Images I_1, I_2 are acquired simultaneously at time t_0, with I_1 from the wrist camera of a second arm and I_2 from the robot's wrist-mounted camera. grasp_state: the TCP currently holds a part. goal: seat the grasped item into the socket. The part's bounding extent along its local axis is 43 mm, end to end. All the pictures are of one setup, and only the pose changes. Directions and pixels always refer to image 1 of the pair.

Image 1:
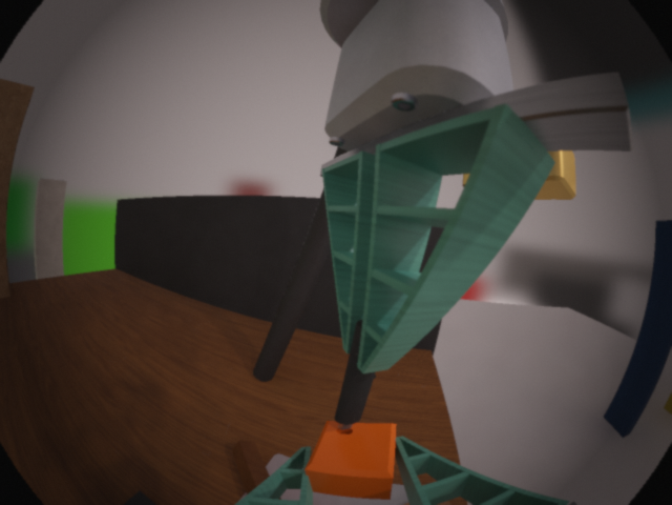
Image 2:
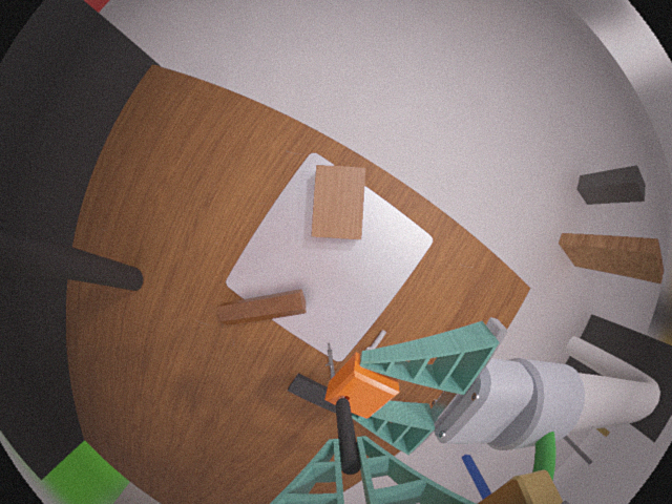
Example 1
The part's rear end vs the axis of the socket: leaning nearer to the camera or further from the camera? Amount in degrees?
Nearer, 7 degrees
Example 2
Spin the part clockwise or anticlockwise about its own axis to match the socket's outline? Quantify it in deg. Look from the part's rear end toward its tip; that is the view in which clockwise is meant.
Clockwise, 35 degrees
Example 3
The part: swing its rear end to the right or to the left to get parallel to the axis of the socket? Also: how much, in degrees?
Left, 13 degrees

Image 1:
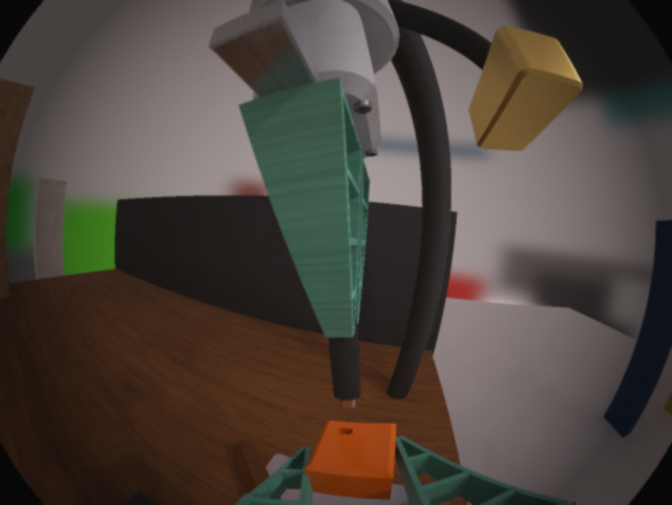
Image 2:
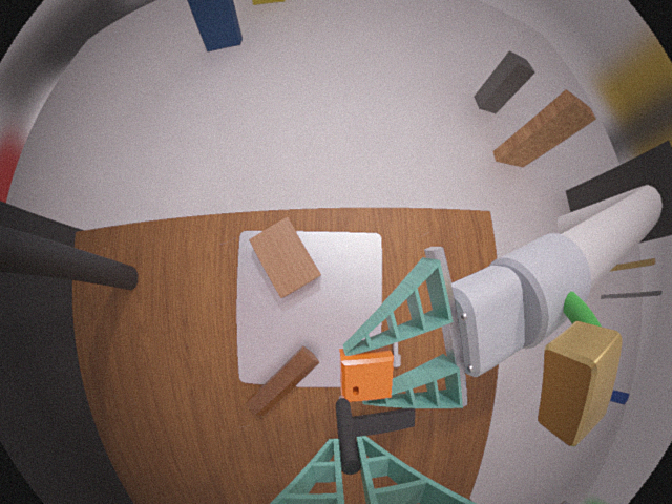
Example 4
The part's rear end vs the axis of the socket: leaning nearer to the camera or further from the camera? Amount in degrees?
0 degrees
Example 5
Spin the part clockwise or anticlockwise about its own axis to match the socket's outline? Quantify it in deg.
Clockwise, 1 degree
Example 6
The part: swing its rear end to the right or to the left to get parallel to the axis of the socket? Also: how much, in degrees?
0 degrees

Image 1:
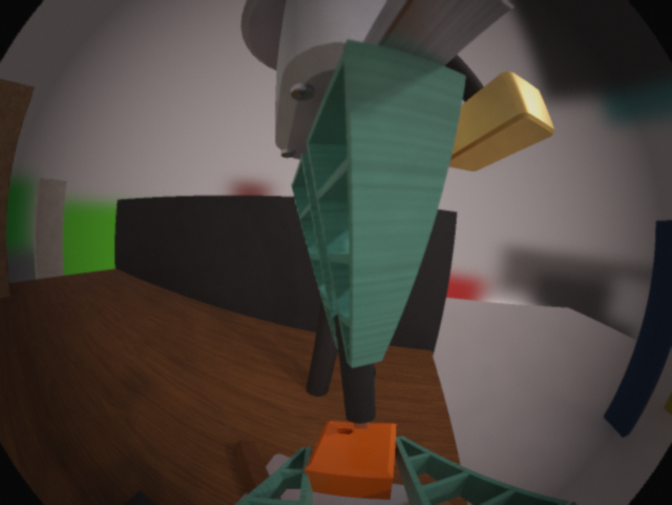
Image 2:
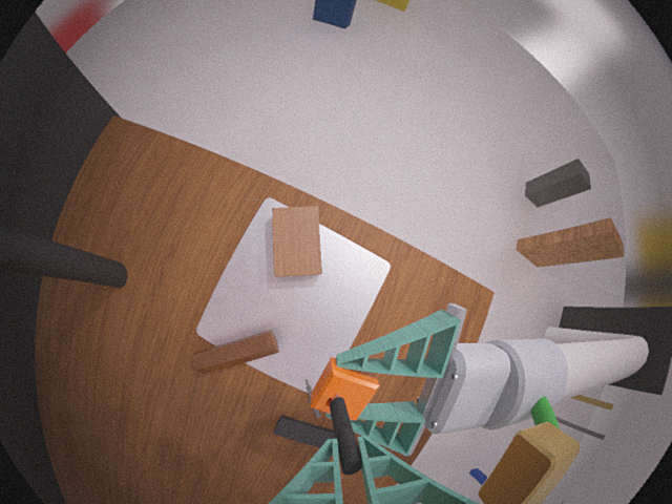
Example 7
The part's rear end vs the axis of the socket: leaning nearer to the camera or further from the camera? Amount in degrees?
Nearer, 5 degrees
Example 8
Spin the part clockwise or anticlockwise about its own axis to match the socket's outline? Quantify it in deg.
Clockwise, 6 degrees
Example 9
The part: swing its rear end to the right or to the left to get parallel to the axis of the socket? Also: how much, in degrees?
Right, 1 degree
